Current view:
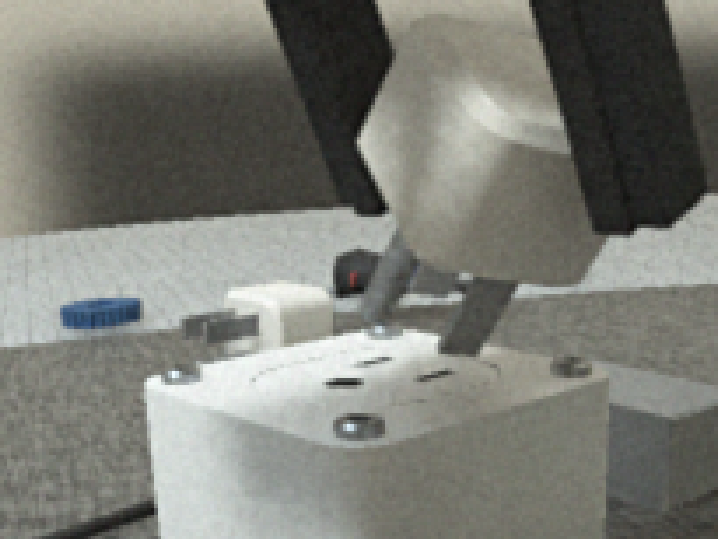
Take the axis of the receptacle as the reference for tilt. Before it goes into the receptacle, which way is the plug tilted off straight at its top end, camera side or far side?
Camera side
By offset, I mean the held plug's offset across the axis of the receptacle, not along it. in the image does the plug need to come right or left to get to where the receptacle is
left
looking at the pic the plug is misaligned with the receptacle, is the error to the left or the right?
to the right
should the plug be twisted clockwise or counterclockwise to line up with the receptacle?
counterclockwise
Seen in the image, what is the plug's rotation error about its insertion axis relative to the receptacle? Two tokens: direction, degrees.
clockwise 19
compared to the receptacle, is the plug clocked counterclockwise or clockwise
clockwise
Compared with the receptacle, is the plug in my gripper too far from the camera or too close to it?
It's too far from the camera.
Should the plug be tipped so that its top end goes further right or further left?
left
